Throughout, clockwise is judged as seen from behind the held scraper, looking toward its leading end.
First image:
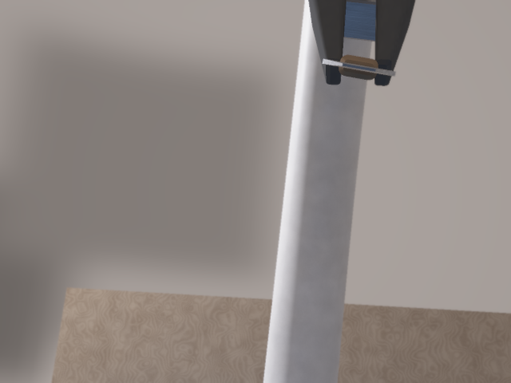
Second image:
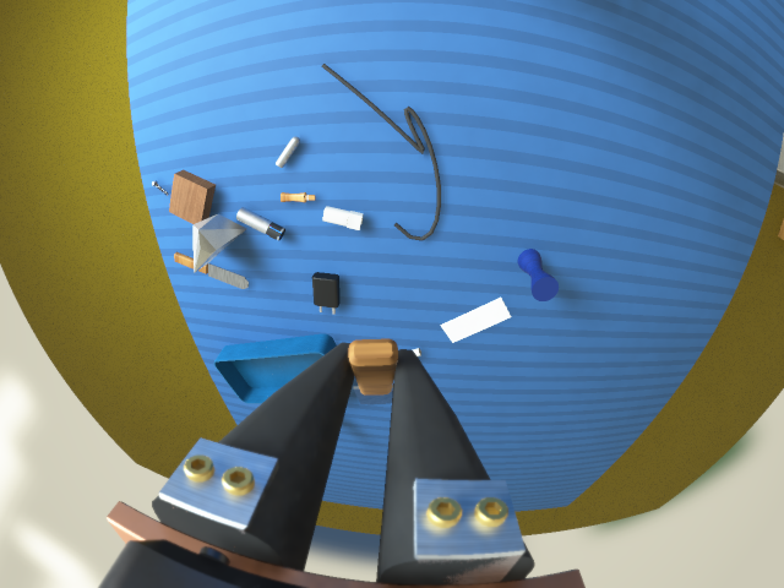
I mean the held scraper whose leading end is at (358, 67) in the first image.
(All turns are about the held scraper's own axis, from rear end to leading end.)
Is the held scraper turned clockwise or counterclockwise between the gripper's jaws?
Counterclockwise
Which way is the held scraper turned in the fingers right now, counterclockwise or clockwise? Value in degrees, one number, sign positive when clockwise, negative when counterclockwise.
-9
